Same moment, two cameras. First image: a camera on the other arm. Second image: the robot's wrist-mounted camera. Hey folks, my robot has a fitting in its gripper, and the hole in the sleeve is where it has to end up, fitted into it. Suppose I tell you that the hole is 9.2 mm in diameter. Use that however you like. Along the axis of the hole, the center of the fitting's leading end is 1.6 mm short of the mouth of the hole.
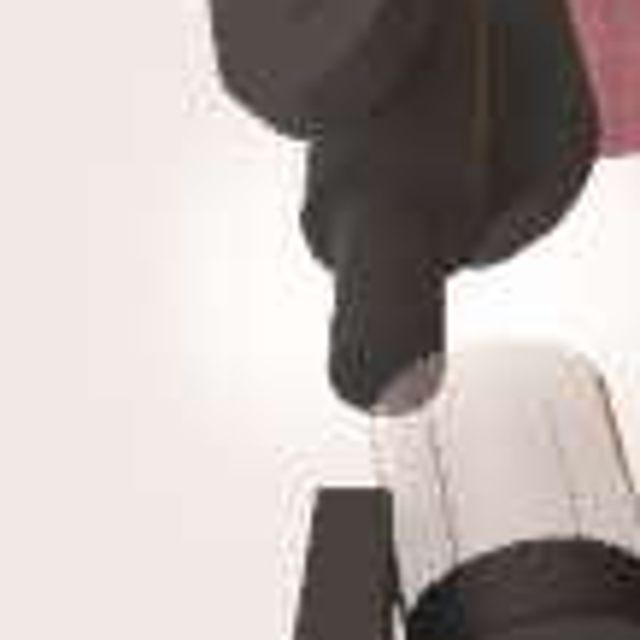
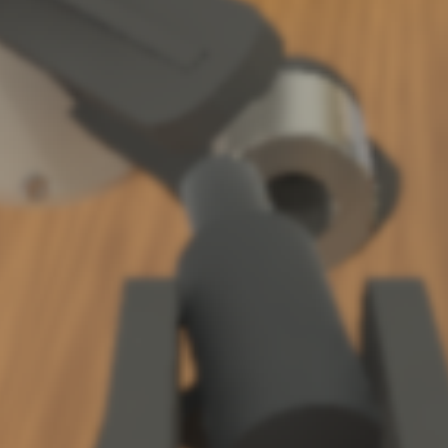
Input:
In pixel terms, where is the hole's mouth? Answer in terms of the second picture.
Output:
[293, 209]
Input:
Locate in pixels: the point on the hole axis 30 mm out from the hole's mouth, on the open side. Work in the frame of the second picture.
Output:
[301, 354]
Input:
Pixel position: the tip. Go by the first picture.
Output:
[385, 378]
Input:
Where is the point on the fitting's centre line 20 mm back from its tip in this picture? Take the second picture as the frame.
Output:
[252, 292]
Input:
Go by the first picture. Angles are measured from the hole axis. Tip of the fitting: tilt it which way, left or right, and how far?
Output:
9.4° to the right
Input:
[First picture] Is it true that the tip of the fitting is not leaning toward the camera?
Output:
No
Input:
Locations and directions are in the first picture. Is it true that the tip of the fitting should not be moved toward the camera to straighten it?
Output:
Yes
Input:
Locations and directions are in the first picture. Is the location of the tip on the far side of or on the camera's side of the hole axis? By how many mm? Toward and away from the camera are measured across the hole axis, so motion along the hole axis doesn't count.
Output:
camera's side, 4.9 mm
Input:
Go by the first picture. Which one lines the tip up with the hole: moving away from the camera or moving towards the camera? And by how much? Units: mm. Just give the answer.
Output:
away, 4.9 mm
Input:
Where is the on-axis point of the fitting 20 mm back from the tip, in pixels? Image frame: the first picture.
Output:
[394, 198]
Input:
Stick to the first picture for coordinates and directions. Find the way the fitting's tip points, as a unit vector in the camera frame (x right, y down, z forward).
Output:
[-0.01, 0.75, -0.66]
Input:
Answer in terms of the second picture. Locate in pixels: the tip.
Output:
[221, 188]
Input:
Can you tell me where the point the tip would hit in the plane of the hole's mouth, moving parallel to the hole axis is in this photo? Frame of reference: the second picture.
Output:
[221, 181]
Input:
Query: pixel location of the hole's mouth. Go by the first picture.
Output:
[488, 416]
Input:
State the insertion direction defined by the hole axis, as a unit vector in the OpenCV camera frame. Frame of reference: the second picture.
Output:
[0.00, -0.47, 0.88]
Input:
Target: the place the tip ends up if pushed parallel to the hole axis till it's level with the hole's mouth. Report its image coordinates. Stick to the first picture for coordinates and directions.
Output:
[388, 394]
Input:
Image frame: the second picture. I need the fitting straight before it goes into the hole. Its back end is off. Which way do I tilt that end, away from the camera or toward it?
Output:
Toward the camera.
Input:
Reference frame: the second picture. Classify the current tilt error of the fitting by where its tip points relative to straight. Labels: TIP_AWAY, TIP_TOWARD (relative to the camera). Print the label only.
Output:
TIP_TOWARD
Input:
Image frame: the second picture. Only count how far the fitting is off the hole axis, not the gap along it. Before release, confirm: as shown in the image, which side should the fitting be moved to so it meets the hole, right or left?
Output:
Right
